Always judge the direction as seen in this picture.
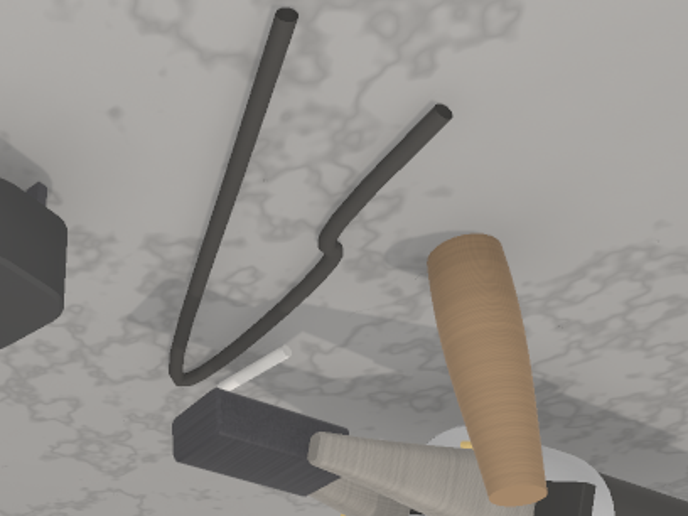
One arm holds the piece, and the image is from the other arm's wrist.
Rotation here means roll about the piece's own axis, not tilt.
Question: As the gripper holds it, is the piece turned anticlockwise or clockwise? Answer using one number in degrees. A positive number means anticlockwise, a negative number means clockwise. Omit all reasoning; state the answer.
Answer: 24.5
